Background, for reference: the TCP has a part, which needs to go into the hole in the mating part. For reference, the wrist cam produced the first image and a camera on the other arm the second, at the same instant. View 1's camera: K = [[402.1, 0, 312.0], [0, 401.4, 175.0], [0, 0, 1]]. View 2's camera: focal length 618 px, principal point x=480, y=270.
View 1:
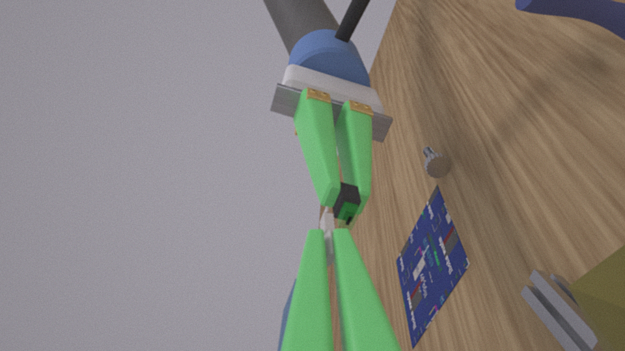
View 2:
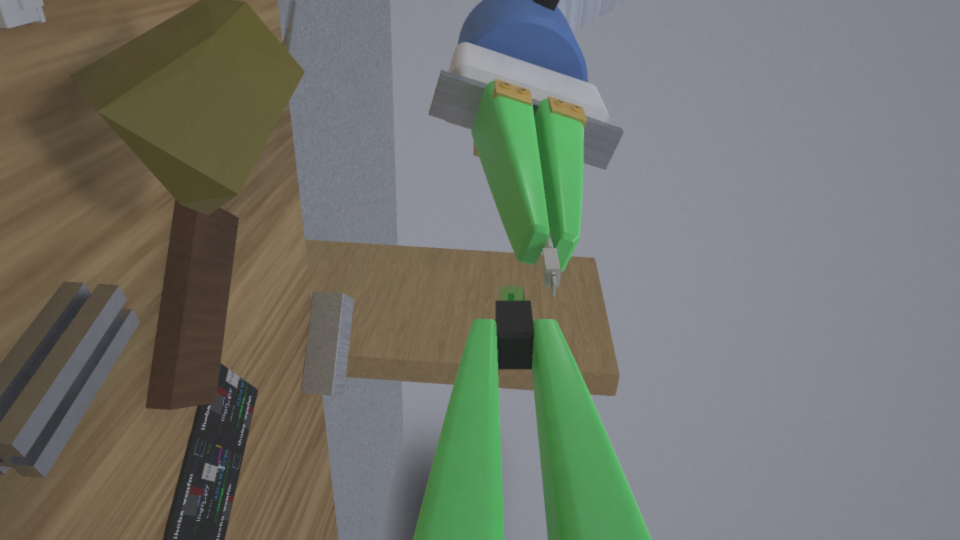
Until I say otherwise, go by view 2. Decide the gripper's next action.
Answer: Move the part 13.3 mm to the left and 1.5 mm away from the viewer. Then guide it straight in.

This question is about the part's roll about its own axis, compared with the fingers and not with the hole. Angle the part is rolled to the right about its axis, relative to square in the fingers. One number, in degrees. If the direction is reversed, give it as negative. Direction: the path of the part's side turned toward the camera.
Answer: -17
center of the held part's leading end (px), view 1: x=325, y=209
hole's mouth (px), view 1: x=348, y=220
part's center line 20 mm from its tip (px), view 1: x=328, y=237
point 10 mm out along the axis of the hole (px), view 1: x=351, y=234
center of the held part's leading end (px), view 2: x=554, y=290
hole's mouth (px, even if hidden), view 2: x=511, y=300
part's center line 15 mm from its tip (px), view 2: x=550, y=263
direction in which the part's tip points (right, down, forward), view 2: [0.00, 0.56, -0.83]
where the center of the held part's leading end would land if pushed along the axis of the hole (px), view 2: x=555, y=291
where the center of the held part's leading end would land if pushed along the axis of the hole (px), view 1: x=325, y=209

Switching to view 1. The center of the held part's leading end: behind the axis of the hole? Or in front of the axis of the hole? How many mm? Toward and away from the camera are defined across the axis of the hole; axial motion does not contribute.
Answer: in front, 8.6 mm

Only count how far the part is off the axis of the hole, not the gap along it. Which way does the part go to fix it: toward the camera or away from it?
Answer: Away from the camera, 8.6 mm.
